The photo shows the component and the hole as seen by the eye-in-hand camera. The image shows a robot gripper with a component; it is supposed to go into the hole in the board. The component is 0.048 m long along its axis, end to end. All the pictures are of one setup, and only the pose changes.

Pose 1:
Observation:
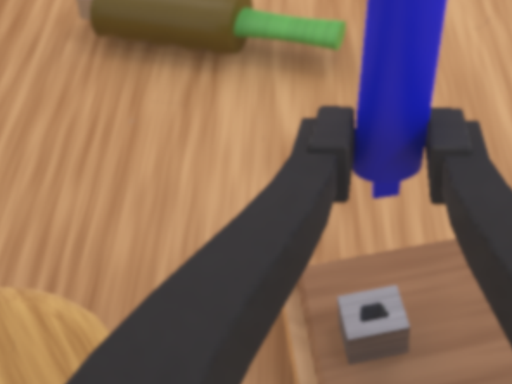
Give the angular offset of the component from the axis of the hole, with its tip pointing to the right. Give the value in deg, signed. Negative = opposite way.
-5
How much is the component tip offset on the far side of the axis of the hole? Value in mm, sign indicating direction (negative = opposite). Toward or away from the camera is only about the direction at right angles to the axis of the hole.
3

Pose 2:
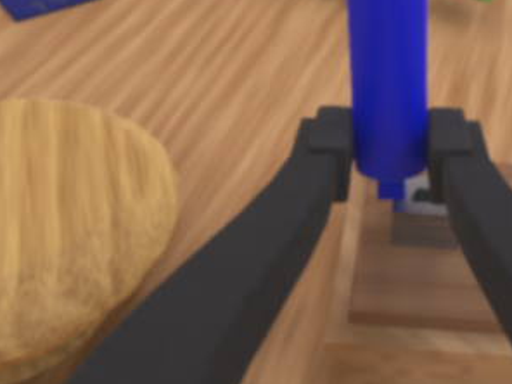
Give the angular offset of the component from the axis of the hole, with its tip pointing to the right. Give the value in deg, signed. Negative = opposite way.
2
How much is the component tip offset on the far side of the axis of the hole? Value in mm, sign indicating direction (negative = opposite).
0
